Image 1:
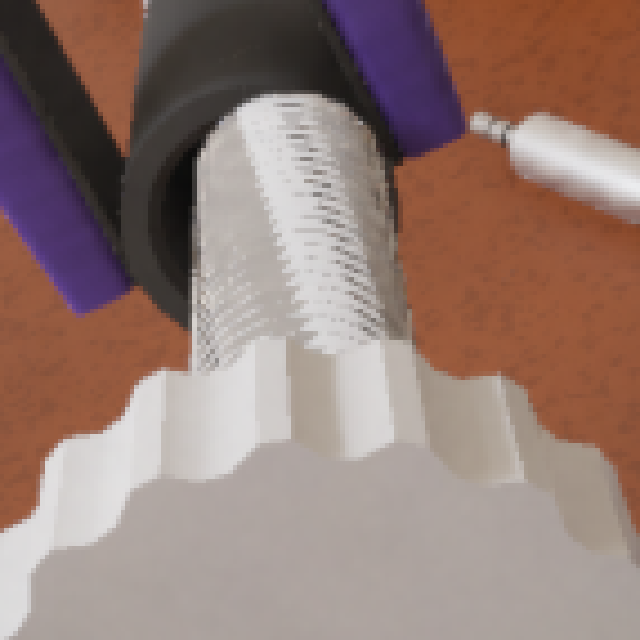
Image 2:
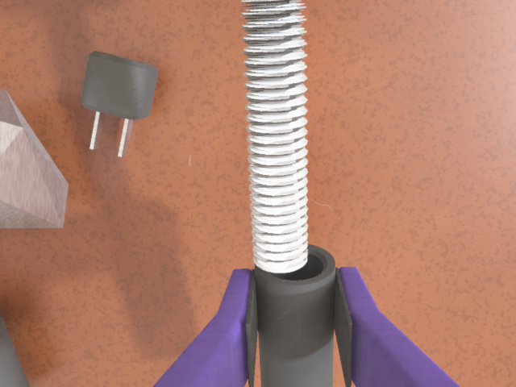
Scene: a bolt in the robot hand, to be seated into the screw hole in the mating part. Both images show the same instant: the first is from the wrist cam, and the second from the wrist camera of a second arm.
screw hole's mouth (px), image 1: (259, 218)
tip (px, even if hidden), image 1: (290, 180)
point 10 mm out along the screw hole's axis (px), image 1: (260, 259)
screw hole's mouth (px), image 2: (294, 262)
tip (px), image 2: (280, 259)
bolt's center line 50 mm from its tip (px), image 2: (275, 84)
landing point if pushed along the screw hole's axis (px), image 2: (280, 267)
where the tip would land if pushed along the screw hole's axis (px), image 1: (289, 170)

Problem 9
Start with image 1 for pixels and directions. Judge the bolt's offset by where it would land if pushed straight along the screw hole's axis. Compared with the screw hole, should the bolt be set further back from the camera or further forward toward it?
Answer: Further back

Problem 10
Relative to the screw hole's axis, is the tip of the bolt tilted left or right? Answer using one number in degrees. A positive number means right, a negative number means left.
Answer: -0.3

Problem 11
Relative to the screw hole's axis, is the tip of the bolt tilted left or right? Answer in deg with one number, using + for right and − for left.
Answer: -0.3

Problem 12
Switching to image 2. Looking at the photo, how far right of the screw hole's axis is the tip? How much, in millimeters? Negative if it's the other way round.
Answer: -4.1

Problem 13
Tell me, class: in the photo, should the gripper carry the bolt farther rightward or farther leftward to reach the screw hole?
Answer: It should carry it farther rightward.
